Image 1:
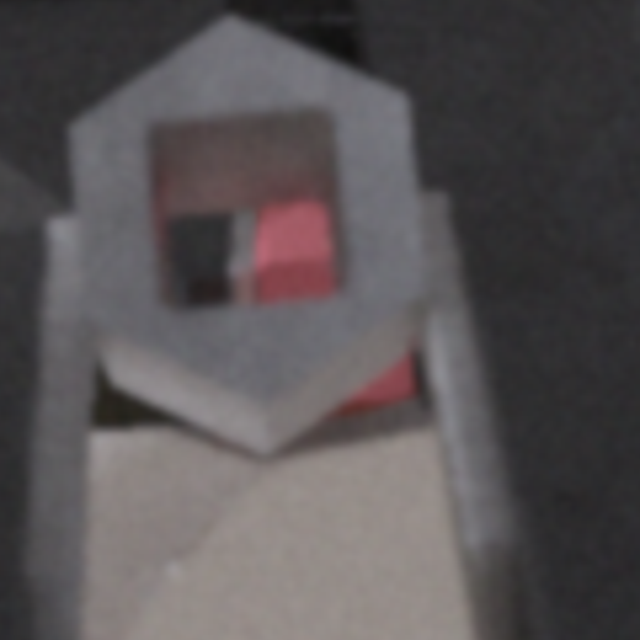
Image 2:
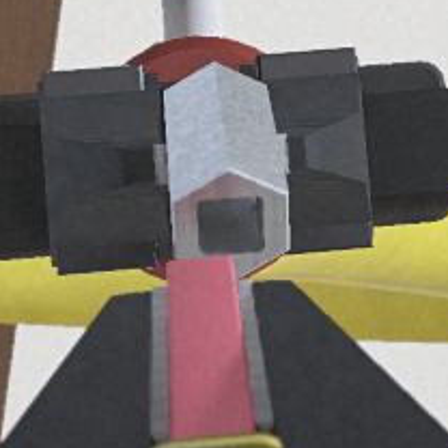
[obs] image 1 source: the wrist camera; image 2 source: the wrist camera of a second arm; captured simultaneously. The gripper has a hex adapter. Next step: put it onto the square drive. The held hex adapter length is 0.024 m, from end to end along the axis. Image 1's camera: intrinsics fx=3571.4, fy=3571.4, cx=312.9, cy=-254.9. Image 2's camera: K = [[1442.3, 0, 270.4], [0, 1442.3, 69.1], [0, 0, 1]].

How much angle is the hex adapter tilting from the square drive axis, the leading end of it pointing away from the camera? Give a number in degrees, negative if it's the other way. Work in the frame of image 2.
12.7

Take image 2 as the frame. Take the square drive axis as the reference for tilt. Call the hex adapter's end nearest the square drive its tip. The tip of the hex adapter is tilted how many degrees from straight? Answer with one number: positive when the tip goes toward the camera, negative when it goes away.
-12.7°

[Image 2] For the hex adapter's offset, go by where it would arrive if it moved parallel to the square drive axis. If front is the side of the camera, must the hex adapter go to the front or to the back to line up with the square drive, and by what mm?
To the back, 2.8 mm.
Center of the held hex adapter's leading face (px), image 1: (252, 289)
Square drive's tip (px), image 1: (335, 329)
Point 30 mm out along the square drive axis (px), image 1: (355, 430)
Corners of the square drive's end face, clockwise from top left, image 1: (258, 262), (402, 252), (412, 397), (268, 407)
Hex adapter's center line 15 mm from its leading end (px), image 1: (249, 242)
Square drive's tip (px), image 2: (201, 288)
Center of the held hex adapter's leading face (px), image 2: (231, 226)
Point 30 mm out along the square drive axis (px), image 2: (193, 191)
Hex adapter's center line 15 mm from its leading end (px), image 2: (221, 154)
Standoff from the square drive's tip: 8.6 mm
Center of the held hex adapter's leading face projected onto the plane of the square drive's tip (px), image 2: (235, 256)
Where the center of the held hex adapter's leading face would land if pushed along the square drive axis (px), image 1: (252, 267)
